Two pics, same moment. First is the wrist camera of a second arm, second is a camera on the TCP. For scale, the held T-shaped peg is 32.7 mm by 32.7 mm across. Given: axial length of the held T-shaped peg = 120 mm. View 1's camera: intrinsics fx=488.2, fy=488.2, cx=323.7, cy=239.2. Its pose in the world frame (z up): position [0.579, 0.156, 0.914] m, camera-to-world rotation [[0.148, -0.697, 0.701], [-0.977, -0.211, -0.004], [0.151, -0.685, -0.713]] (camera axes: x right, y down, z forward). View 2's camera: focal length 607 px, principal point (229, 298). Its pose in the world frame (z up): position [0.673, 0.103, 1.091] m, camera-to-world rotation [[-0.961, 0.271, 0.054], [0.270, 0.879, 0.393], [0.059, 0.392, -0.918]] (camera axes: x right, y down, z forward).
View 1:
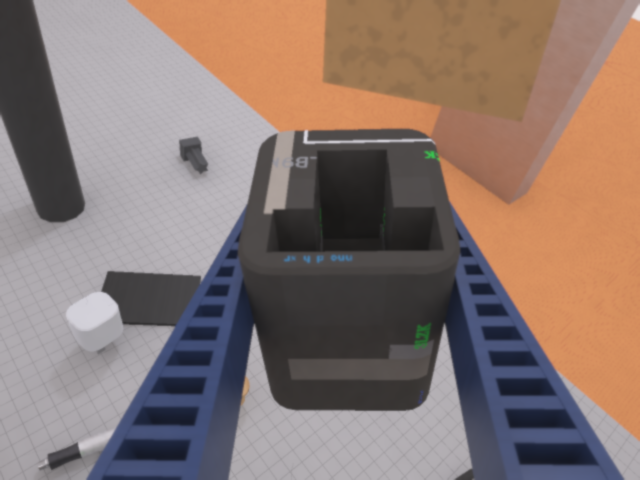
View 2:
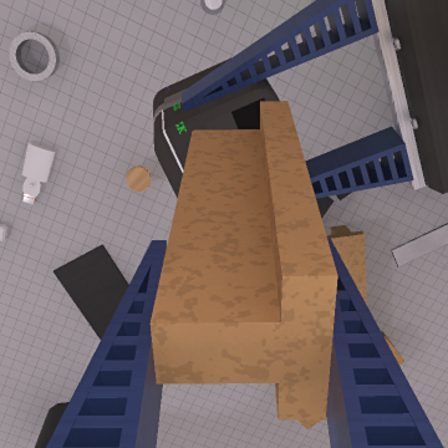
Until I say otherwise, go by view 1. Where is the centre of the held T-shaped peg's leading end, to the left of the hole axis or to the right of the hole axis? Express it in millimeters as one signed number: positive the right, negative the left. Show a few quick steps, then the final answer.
Tip at (437, 69), hole at (353, 194)
Gap along the axis ≈ 32.1 mm
Pushed straight in, it lands at (420, 201)
Its miss has a component of 68.2 px to the right
Scale that way ≈ 4.3 px/mm
Offset = 68.2 / 4.3 = 15.9 mm
Final answer: +15.9
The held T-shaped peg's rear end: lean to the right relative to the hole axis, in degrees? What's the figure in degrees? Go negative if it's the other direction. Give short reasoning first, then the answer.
Tip at (437, 69)
10 mm back along its center line: (448, 11)
If it were straight, that would be at (444, 13)
The difference has a component of 4.3 px to the right
At about 5.95 px/mm, that's 4.3 / 5.95 = 0.7 mm
Its rear end leans asin(0.7 / 10) = 4° that way, so its tip points to the left
Final answer: +4
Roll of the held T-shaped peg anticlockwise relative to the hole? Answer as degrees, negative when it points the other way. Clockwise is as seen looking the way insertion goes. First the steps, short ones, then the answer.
Across its tip, its midline runs from (354, 54) to (529, 85)
Matched to the hole, that would run from (349, 64) to (525, 73)
So it's rolled about 21° clockwise
Final answer: -21
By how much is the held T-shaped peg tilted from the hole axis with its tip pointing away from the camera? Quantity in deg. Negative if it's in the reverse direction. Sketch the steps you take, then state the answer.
Tip at (437, 69)
10 mm back along its center line: (448, 11)
If it were straight, that would be at (444, 13)
The difference has a component of 2.3 px further from the camera
At about 2.18 px/mm, that's 2.3 / 2.18 = 1.1 mm
Its rear end leans asin(1.1 / 10) = 6° that way, so its tip points nearer to the camera
Final answer: -6
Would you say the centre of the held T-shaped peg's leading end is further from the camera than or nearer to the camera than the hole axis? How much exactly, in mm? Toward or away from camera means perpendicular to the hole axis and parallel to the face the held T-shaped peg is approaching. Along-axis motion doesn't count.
1.3 mm nearer
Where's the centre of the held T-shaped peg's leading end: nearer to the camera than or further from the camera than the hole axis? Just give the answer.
nearer
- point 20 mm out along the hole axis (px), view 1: (353, 120)
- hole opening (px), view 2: (237, 158)
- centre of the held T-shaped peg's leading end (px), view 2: (239, 149)
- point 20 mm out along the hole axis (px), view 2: (243, 177)
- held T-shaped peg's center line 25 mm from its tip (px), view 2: (240, 174)
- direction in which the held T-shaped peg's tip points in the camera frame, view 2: [0.01, -0.52, 0.85]
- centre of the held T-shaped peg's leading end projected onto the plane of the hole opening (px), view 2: (229, 120)
